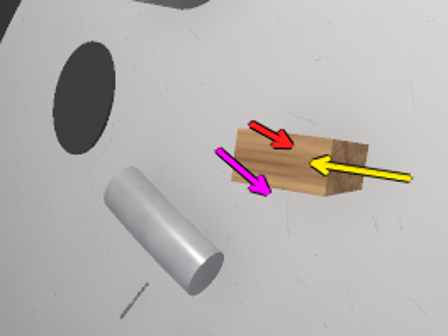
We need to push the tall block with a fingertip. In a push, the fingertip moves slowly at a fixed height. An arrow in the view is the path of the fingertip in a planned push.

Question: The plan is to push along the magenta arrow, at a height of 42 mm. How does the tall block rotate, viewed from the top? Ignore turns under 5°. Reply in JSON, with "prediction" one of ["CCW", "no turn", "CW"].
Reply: {"prediction": "CCW"}
